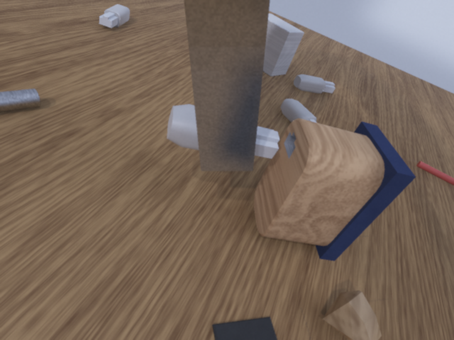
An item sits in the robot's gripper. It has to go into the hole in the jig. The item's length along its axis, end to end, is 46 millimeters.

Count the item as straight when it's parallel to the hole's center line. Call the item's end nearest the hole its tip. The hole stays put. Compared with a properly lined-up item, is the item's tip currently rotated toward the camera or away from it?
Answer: The tip is rotated 6° away from the camera.
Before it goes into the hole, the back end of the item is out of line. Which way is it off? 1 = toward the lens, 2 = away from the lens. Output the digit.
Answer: 1
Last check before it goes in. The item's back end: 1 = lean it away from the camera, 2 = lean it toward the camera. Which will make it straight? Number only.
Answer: 1
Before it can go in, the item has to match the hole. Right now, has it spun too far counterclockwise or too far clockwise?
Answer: clockwise
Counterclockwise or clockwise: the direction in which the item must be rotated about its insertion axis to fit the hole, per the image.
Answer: counterclockwise
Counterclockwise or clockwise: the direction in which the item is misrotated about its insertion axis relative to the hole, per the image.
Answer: clockwise
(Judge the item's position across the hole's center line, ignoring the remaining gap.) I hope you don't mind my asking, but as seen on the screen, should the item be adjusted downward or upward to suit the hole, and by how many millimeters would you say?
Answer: Upward, 1 mm
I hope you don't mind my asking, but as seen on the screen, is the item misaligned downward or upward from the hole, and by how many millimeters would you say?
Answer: Downward, 1 mm
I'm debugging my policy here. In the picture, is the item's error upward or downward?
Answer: Downward
